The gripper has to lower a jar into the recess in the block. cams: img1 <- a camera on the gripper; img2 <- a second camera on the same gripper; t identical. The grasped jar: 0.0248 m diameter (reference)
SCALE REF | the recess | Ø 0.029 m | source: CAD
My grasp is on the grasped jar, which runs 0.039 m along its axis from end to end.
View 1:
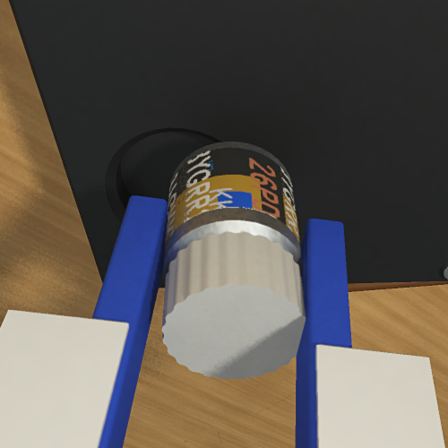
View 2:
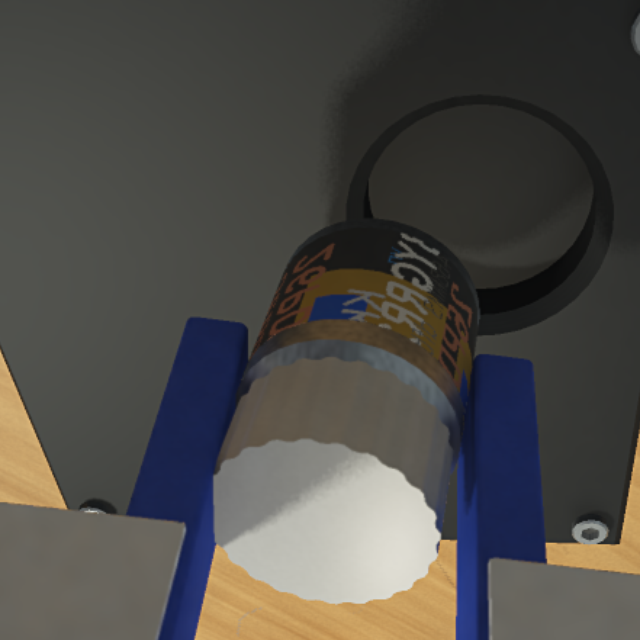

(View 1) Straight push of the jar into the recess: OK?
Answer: Not yet. Tilt the jar's rear end 4 deg left, pivoting on its leading end. Move the jar 10.2 mm left and 8.5 mm away from the camera. Then guide it straight in.
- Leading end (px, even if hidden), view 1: (231, 189)
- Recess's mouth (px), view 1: (181, 196)
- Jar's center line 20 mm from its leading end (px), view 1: (233, 256)
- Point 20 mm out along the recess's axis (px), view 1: (171, 257)
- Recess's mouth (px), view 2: (478, 227)
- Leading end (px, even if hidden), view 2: (381, 300)
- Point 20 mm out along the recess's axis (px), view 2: (473, 323)
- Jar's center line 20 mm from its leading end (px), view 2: (354, 403)
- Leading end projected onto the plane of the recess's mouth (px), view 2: (386, 269)
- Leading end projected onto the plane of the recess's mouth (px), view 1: (232, 170)
